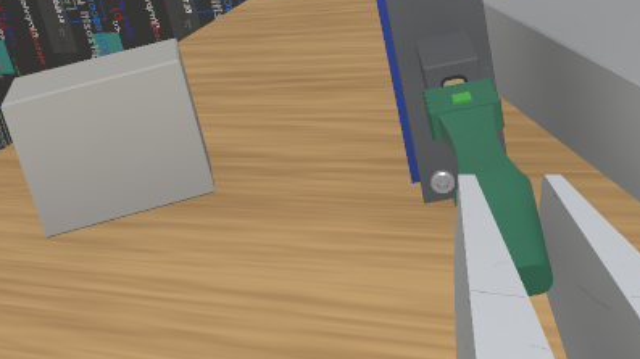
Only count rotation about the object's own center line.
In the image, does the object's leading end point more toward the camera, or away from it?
away
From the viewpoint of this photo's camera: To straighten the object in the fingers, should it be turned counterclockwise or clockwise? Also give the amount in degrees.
clockwise, 11.7°
